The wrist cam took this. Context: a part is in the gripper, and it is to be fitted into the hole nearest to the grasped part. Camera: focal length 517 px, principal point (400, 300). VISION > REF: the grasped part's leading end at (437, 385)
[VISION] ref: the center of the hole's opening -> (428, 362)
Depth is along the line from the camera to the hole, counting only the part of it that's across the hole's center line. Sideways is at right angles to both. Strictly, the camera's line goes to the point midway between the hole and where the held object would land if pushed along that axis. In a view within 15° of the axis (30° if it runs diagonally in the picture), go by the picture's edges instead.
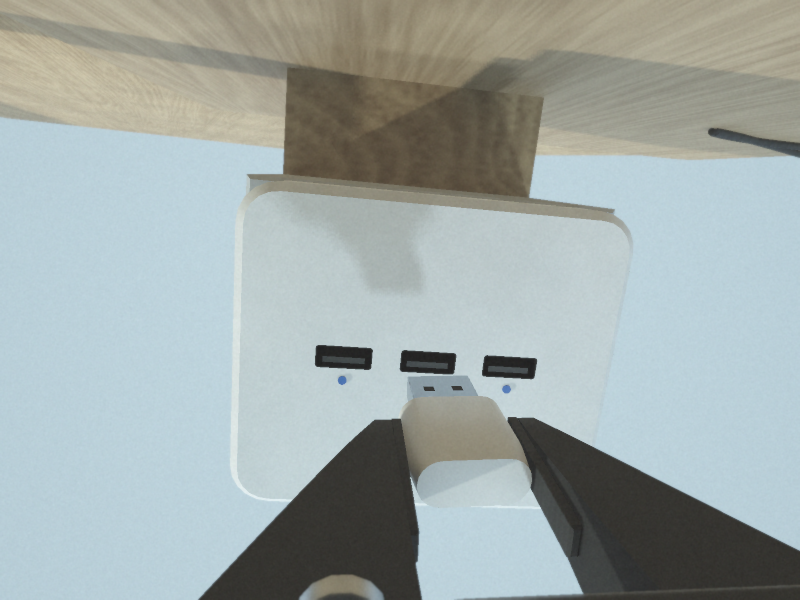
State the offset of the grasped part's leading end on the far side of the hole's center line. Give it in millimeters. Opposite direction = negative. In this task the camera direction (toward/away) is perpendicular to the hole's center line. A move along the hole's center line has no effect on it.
-1.8
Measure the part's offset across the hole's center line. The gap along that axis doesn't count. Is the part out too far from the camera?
No
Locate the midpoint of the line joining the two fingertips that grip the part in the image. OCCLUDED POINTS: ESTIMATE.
(453, 428)
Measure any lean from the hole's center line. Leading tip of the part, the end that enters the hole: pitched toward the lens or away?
Toward the lens
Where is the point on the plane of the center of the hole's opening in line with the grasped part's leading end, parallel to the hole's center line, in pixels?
(425, 355)
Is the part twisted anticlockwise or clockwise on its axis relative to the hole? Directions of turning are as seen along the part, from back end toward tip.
anticlockwise
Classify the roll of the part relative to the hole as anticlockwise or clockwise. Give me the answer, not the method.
anticlockwise
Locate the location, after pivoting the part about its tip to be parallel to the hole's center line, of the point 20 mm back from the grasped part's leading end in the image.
(457, 435)
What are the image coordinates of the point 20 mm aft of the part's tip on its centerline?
(458, 441)
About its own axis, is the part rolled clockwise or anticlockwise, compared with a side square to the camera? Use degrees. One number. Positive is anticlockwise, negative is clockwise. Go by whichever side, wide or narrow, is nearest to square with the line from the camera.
-22.1
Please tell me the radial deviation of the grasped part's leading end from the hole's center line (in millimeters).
1.8
